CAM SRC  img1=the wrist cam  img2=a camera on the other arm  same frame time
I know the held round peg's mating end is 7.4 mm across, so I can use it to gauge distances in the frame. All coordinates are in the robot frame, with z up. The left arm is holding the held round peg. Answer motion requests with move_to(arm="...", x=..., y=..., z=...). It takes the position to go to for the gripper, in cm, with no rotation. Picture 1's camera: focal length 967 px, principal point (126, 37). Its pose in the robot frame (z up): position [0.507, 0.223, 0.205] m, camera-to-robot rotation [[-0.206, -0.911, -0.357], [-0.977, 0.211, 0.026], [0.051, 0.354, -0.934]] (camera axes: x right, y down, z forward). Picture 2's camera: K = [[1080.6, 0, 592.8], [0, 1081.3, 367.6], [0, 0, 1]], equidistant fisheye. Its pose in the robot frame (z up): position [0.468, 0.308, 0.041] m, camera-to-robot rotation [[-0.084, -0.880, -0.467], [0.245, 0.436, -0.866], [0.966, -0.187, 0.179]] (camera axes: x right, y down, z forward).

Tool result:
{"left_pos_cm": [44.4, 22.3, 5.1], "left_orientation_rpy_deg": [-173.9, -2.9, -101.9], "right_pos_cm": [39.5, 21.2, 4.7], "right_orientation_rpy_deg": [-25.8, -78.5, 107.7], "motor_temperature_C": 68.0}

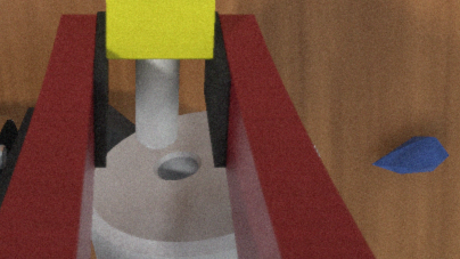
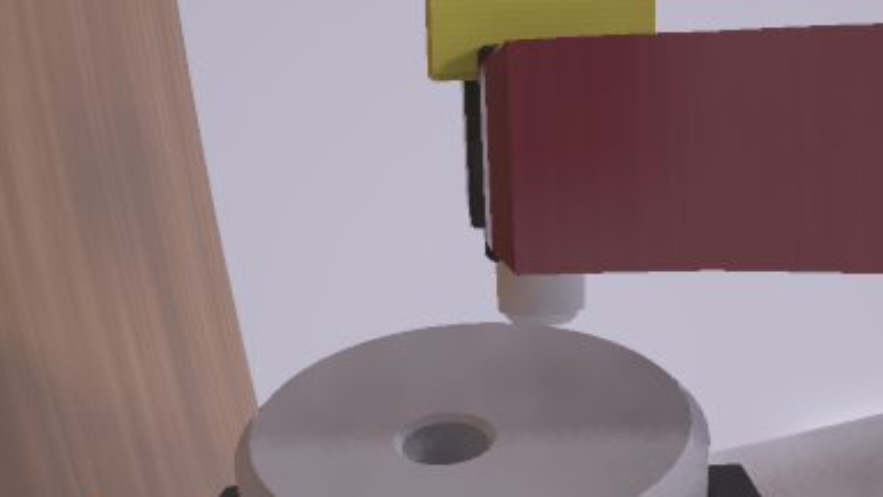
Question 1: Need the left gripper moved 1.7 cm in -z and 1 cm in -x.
move_to(arm="left", x=43.4, y=22.3, z=3.4)
